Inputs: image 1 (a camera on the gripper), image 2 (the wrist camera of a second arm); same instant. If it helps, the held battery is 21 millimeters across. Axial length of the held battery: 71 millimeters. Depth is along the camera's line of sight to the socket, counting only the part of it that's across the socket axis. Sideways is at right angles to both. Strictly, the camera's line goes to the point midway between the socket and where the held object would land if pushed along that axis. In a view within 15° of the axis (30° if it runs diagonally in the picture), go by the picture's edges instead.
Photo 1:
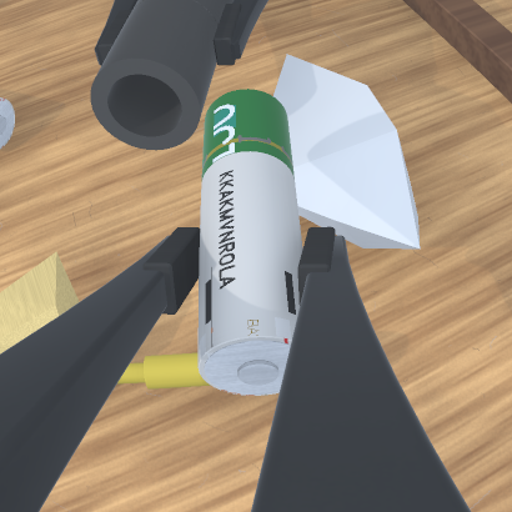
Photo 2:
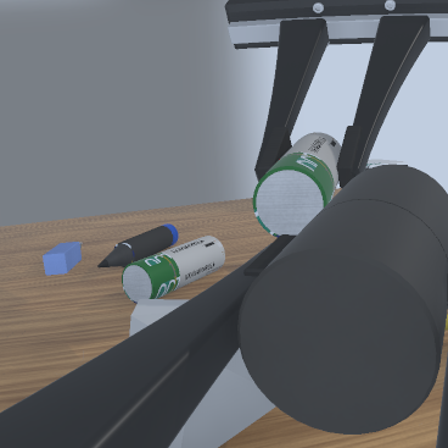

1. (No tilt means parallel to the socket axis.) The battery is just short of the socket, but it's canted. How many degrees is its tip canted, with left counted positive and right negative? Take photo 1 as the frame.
+8°

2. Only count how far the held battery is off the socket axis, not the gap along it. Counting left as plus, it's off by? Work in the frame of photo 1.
-27 mm

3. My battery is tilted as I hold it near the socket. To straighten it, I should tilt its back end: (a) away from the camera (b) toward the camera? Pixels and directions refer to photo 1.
a

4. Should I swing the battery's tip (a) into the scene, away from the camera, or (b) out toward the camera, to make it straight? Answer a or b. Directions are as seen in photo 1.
b

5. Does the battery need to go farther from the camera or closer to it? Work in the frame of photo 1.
Farther from the camera, by 15 mm.

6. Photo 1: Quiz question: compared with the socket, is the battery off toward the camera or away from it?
Toward it

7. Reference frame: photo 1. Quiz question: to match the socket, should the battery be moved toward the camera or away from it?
Away from it
